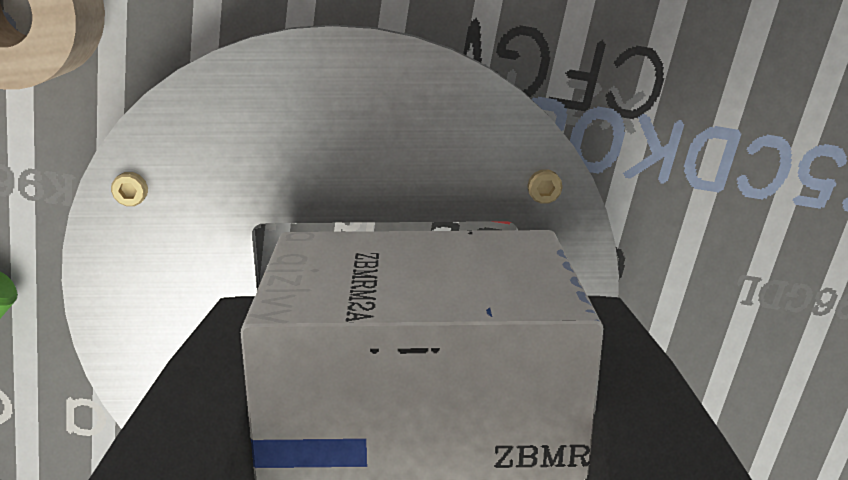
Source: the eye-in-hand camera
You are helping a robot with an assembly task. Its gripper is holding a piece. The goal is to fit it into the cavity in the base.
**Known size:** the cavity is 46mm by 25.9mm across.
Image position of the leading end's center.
[418, 298]

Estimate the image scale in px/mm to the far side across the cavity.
5.1

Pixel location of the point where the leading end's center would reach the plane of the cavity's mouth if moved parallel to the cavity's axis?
[416, 274]

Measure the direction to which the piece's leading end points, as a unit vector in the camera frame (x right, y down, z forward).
[-0.02, -0.37, 0.93]

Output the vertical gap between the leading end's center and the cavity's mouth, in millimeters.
9.9

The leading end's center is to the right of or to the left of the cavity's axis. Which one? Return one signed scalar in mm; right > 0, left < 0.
+5.4

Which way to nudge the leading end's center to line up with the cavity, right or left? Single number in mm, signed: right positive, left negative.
-5.4

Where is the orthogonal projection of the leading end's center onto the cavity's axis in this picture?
[385, 316]

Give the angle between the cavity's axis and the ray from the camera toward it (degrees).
25

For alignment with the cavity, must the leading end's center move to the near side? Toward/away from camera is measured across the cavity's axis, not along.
No

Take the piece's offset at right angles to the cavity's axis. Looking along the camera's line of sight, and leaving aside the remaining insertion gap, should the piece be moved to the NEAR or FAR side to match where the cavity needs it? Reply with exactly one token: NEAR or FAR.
FAR

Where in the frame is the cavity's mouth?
[386, 290]
